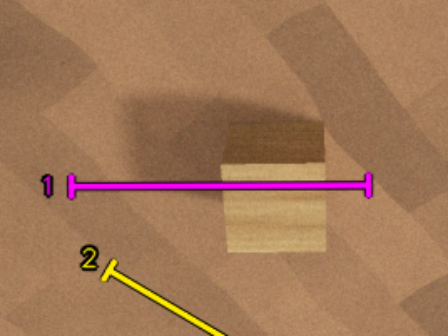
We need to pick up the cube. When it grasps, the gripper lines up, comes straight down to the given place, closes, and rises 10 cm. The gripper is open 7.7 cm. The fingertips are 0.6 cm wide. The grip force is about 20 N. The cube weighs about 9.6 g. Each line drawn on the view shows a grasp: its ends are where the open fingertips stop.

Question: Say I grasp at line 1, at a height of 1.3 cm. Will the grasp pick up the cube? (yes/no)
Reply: yes
